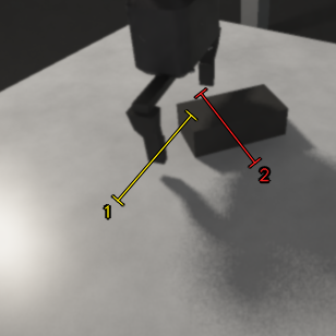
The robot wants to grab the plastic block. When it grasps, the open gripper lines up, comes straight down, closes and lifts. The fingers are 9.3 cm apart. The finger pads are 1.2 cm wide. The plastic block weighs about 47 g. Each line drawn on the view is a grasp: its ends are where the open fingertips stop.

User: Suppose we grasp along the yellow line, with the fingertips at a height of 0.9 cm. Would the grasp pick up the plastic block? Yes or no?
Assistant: No
